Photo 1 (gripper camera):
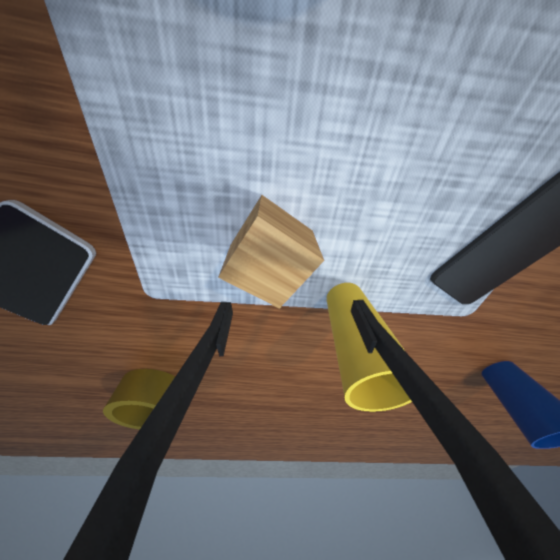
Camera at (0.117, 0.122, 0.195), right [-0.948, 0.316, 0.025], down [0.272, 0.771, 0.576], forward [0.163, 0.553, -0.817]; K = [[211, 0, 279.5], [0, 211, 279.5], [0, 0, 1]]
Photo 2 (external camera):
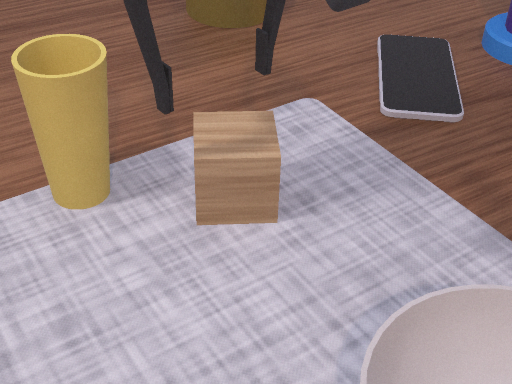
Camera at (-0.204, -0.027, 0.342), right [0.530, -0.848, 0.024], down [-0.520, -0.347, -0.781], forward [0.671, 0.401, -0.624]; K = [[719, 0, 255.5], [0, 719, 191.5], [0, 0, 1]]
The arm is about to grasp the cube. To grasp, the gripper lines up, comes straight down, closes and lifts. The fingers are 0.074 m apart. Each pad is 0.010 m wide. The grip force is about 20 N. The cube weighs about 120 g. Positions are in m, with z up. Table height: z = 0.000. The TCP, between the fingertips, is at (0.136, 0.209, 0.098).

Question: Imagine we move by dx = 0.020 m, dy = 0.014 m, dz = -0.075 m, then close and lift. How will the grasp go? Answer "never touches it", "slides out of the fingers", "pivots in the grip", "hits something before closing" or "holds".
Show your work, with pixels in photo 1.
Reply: Open fingertips: (232, 269) and (309, 268)
Their height above the table: 0.023 m
Way in: clear.
The fingers overlap it by 0.036 m from their tips.
They meet a corner or a slope.
That's too steep for friction to hold.
Answer: slides out of the fingers

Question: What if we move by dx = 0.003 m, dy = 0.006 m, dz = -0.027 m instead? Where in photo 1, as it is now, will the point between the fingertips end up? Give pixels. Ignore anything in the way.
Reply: (287, 288)

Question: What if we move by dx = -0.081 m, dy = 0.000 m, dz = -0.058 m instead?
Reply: (386, 229)

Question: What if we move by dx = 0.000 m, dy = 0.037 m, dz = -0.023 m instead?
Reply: (303, 320)

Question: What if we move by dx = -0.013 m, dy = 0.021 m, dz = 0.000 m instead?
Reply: (319, 324)

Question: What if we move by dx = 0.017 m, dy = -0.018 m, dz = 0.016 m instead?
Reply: (254, 310)

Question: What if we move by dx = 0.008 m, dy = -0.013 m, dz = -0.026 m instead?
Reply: (273, 270)

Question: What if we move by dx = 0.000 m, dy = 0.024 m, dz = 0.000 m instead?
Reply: (302, 331)

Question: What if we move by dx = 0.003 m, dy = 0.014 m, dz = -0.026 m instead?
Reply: (290, 297)
